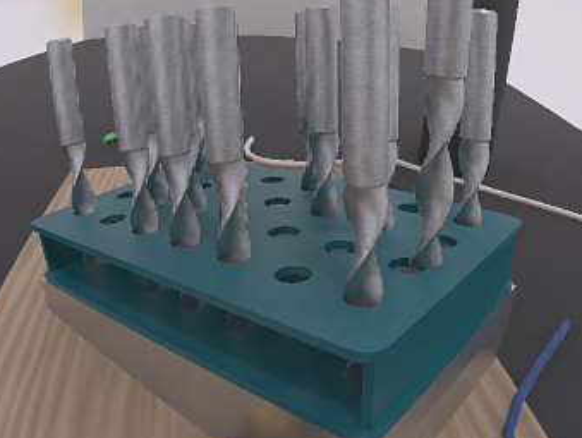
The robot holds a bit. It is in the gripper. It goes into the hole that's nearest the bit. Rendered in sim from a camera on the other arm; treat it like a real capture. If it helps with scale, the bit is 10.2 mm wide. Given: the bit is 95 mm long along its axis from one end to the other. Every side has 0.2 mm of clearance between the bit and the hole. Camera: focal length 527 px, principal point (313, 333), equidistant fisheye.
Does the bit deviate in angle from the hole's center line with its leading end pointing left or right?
Left
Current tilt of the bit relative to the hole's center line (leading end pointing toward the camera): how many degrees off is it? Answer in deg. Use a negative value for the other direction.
-7
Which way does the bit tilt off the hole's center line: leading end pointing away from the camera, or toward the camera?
Away
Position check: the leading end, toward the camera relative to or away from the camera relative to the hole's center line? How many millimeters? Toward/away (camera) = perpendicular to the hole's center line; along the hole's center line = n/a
Away, 1.5 mm
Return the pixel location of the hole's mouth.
(406, 265)
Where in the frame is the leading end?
(425, 263)
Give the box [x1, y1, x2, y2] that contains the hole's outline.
[388, 257, 425, 273]
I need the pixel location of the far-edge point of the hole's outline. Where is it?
(407, 257)
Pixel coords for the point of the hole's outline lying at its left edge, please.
(388, 264)
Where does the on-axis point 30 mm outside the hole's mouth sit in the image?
(412, 160)
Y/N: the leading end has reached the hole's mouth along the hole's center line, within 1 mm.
Yes
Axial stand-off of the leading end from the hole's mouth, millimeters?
0.5 mm
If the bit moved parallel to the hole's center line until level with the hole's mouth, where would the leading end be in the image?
(425, 264)
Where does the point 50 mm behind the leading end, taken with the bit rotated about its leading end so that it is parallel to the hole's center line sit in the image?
(435, 81)
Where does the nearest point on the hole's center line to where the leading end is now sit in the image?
(407, 264)
